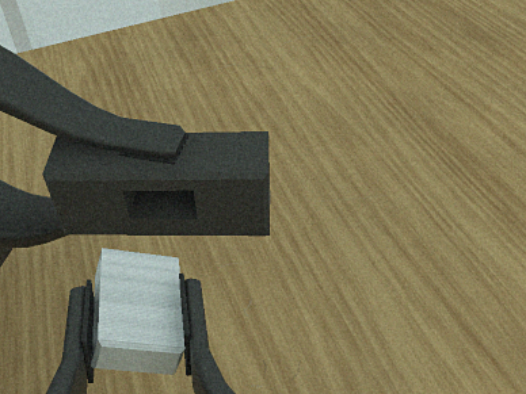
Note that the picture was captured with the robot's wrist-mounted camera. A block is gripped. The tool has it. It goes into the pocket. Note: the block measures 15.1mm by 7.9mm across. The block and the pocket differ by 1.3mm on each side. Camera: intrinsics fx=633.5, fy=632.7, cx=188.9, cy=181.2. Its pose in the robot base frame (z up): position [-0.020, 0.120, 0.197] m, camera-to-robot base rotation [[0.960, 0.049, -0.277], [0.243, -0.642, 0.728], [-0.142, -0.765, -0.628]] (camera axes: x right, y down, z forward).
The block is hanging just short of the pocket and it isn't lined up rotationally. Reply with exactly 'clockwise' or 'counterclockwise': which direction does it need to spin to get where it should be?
counterclockwise
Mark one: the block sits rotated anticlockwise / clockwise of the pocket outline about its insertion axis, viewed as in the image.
clockwise
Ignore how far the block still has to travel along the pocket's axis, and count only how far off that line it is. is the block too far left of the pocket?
yes
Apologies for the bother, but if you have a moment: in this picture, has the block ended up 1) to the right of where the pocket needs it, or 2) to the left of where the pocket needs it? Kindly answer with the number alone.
2
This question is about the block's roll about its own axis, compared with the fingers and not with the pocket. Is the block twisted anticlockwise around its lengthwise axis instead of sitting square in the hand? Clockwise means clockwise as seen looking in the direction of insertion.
No
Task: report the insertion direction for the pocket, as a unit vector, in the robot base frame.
[-0.14, 0.99, 0.09]
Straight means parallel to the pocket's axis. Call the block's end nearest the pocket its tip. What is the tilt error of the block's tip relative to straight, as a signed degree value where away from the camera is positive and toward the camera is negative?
+7°
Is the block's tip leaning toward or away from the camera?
It's leaning away from the camera.
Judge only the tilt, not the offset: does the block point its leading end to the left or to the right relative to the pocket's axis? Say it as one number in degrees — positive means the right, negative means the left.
-9
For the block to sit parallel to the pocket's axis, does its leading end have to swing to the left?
No
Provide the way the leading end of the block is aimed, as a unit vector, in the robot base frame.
[-0.32, 0.95, 0.01]
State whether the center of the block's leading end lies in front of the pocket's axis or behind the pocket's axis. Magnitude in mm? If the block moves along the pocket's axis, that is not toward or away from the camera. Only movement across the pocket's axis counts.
In front, 15.5 mm
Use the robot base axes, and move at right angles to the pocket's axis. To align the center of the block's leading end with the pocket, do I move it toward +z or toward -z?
-z
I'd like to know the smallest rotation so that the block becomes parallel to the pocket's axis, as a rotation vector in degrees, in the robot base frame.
[4, 1, -11]
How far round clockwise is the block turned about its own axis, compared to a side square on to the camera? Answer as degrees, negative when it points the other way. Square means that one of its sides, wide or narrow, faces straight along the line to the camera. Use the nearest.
+12
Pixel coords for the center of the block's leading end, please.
(136,263)
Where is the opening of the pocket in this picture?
(160,205)
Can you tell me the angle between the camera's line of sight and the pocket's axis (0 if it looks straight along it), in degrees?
48 deg
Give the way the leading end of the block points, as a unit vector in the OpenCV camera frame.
[-0.08, -0.63, 0.77]
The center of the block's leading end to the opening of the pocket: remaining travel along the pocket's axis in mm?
30.5 mm
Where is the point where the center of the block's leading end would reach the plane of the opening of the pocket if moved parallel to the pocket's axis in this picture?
(157,159)
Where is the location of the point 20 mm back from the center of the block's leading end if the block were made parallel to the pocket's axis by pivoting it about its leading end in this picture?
(118,354)
